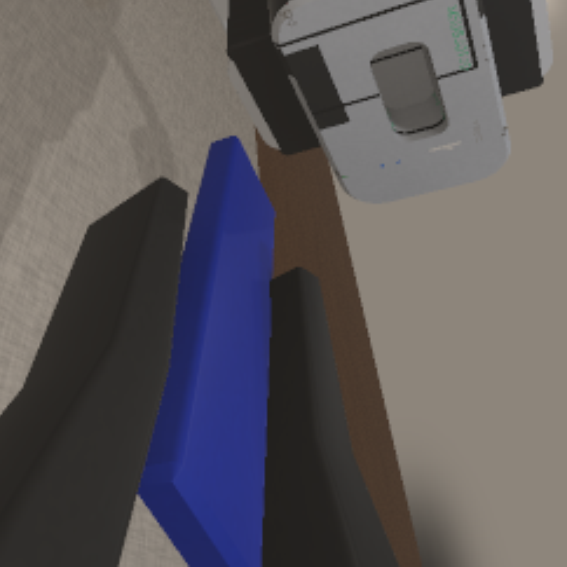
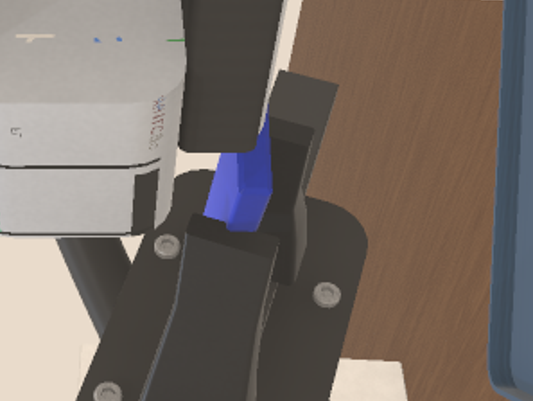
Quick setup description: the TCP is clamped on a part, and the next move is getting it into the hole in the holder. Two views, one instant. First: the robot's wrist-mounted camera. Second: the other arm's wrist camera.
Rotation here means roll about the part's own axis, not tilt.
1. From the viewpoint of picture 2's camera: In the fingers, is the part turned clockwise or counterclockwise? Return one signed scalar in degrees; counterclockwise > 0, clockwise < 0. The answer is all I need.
+20

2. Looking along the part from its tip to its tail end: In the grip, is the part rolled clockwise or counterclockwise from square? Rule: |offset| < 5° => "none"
Counterclockwise

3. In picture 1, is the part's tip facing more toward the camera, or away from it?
Away

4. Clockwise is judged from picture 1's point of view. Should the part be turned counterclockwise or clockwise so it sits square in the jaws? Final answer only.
Counterclockwise
